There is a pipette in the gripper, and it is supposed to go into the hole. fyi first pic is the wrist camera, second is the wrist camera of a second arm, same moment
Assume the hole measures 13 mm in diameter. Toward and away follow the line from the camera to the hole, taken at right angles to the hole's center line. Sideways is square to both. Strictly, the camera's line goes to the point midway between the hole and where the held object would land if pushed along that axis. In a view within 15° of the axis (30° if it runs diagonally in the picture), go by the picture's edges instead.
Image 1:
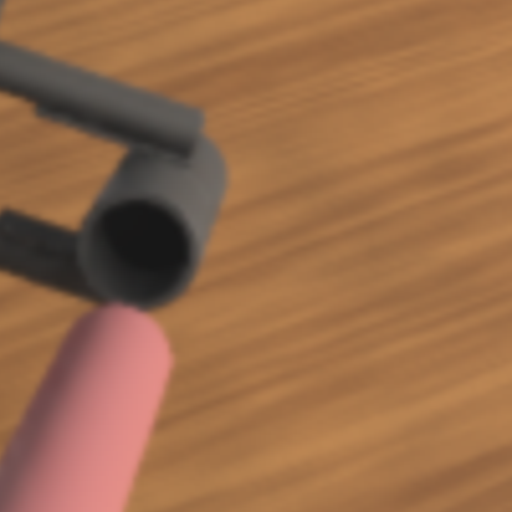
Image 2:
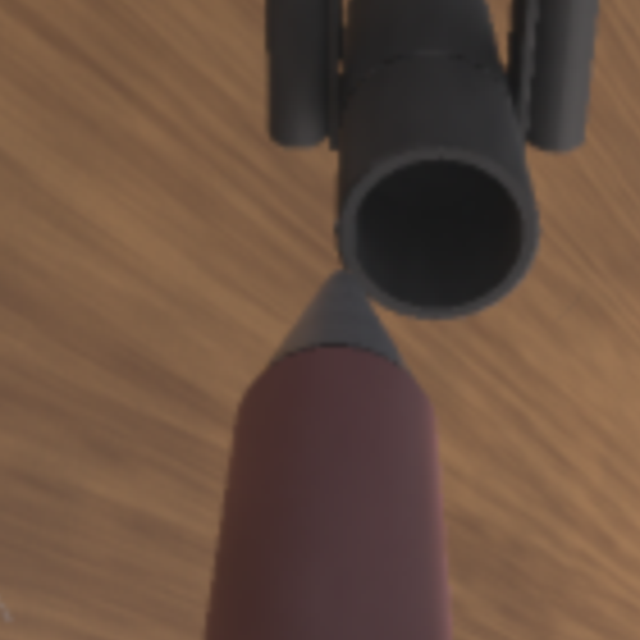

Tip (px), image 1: (133, 318)
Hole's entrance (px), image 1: (137, 251)
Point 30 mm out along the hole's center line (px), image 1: (106, 314)
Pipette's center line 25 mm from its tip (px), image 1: (107, 377)
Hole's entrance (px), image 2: (437, 235)
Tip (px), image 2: (340, 284)
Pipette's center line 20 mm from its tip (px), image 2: (334, 457)
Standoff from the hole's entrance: 3.4 mm
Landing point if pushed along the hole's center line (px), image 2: (341, 261)
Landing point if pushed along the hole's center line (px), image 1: (136, 311)
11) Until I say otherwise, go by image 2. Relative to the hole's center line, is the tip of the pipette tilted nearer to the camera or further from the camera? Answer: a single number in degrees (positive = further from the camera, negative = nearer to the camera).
0
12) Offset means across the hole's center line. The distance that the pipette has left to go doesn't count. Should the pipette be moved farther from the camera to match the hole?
No
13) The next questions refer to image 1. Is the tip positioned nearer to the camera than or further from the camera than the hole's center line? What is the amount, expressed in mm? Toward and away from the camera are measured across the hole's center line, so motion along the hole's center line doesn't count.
7.1 mm further
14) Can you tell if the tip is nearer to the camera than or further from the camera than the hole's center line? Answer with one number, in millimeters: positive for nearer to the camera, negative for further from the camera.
-7.1
